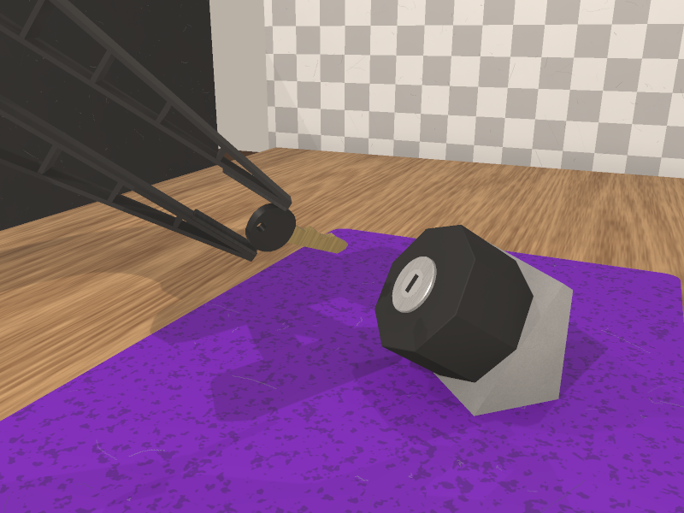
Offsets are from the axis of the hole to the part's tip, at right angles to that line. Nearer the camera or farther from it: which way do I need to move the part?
Farther from it.
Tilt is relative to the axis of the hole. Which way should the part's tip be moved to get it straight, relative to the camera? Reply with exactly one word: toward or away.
toward
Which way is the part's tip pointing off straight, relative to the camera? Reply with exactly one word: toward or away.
away
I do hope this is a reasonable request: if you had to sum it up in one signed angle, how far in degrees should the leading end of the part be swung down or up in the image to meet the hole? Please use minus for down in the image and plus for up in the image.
-12°
